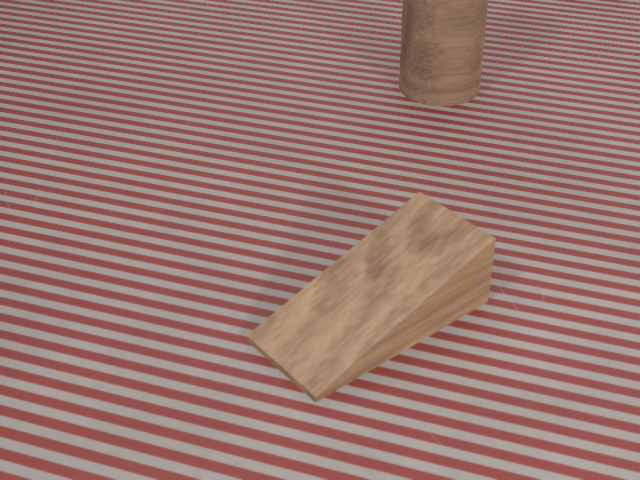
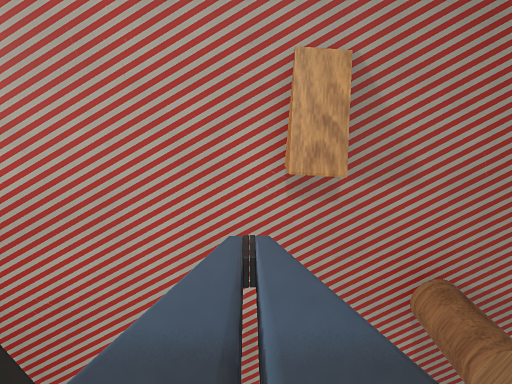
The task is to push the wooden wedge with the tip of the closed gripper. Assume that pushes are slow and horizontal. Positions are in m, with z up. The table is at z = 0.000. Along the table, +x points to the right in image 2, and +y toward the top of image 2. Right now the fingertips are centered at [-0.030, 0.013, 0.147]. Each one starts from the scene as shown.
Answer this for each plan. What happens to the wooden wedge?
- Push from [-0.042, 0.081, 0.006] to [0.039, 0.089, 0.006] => It slides, and turns clockwise by about 45° (seen from above).
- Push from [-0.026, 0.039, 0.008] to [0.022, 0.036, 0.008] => It slides, and turns counterclockwise by about 30° (seen from above).
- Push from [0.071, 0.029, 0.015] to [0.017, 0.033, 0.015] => It slides, and turns clockwise by about 35° (seen from above).
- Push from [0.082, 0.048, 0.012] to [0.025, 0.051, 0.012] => It slides along with almost no turn.
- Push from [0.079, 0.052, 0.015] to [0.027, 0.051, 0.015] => It slides along with almost no turn.
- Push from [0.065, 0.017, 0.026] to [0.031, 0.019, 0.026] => It slides, and turns clockwise by about 20° (seen from above).
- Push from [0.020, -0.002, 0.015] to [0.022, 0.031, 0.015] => It slides along with almost no turn.
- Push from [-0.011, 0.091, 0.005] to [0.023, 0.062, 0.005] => It slides, and turns clockwise by about 30° (seen from above).
